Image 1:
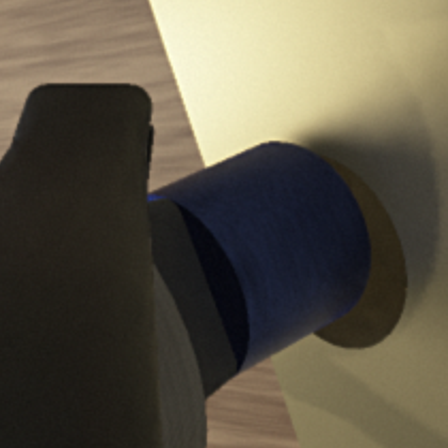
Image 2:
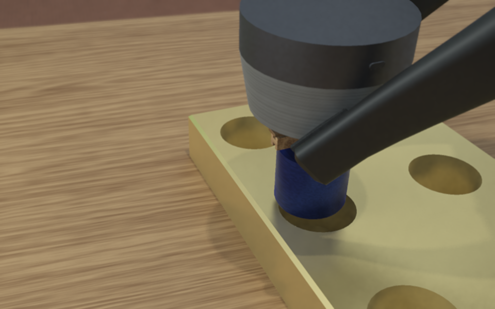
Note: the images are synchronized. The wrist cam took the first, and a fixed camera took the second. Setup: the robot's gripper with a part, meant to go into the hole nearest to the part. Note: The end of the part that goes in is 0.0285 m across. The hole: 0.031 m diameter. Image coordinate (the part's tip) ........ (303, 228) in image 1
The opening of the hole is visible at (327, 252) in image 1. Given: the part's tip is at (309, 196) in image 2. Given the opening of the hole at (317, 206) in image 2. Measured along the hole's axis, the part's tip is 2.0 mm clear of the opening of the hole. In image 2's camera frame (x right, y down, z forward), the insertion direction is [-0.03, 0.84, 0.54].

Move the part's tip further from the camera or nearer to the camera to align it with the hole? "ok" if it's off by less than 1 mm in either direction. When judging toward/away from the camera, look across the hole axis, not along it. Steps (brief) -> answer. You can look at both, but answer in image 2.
Image 2: tip at (309, 196), hole at (317, 206)
Image 1: tip at (303, 228), hole at (327, 252)
Let g be the gap along the axis, d the offset away from image 2's camera, and s the offset to the right in image 2
s ≈ -3.5 mm
In image 2 it looks 3.6 mm out along the axis: 0.8 g + 0.61 d + 0.01 s = 3.6
In image 1 it looks 1.7 mm out along the axis: 0.75 g - 0.45 d - 0.48 s = 1.7
Solving: g = 2.0 mm, d = 3.3 mm
So: nearer

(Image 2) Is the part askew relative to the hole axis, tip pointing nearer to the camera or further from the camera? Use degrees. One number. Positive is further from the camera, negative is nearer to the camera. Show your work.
If it were straight, the part would be seen about 54° from end-on
It's seen about 51° from end-on
Its back end leans 54 - 51 = 3° nearer to the camera, so its tip points further from the camera
So: 3
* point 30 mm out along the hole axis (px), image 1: (178, 323)
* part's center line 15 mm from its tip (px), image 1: (231, 264)
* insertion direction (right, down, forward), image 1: [0.72, -0.30, 0.63]
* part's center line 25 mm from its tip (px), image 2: (314, 145)
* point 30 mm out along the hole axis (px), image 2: (324, 142)
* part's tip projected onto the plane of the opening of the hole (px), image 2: (309, 200)
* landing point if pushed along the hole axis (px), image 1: (312, 223)

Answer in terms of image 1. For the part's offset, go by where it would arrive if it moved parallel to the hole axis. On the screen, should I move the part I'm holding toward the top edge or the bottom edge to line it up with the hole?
bottom

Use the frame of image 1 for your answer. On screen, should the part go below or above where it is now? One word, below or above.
below
